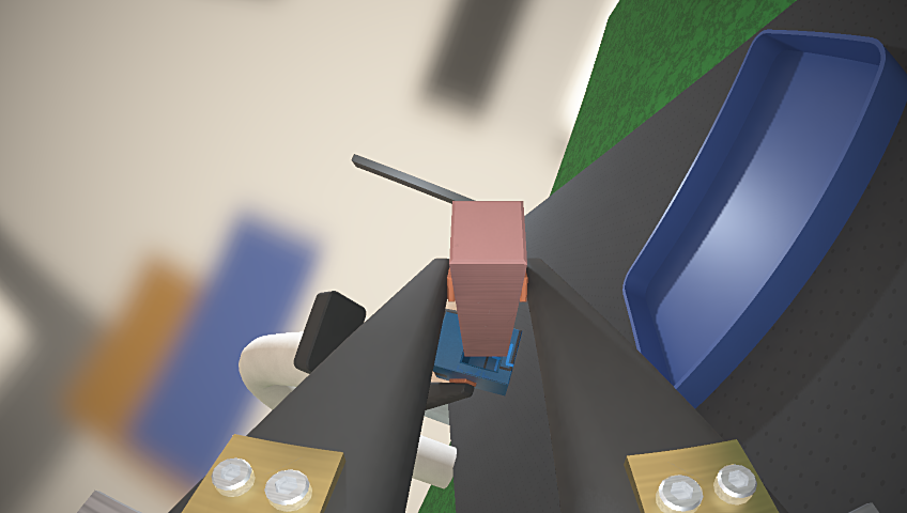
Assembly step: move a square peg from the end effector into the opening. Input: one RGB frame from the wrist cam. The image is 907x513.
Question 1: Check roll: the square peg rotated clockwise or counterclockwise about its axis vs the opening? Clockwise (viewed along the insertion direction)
counterclockwise

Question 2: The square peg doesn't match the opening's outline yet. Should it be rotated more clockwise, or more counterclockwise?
It should be rotated more clockwise.

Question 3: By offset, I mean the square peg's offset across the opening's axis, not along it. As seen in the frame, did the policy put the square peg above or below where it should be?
Below

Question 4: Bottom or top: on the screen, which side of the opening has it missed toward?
bottom

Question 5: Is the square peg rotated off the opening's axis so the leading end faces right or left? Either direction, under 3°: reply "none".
none

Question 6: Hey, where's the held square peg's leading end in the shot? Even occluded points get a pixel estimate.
[485, 337]

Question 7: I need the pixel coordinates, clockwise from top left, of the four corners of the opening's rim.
[471, 328], [506, 337], [496, 371], [461, 361]

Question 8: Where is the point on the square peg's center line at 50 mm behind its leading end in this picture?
[487, 295]

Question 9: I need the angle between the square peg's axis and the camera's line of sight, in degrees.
17°

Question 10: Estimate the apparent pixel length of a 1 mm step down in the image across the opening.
1.8

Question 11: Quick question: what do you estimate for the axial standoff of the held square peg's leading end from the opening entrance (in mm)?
29.8 mm

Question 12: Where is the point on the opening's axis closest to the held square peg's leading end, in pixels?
[483, 332]

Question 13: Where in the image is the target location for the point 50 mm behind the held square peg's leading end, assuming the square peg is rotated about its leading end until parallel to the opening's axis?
[485, 295]

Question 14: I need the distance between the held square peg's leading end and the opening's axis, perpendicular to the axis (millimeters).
2.4 mm
